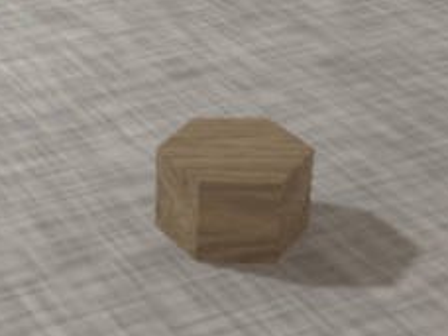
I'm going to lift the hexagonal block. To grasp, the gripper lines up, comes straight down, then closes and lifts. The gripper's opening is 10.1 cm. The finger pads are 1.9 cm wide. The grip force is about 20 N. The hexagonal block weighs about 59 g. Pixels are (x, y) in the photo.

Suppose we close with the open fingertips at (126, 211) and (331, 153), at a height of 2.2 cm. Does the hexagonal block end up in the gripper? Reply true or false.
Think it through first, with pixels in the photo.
Way in: clear.
The fingers overlap it by 1.6 cm from their tips.
Width at the pads: 5.5 cm
Once gripped, the pads press on it head-on.
Weight: about 59 g
Center of mass: (233, 188), 0.1 cm horizontally from the middle of where it's gripped
The pads can hold that.
Answer: true
